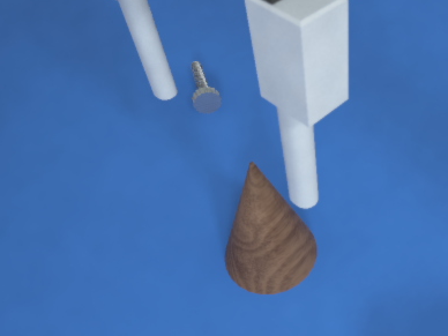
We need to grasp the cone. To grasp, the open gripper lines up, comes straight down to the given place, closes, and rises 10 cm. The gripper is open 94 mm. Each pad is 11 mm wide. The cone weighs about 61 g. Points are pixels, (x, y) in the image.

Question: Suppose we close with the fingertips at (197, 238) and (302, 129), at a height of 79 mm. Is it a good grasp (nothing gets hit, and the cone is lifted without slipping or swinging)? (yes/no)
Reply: yes
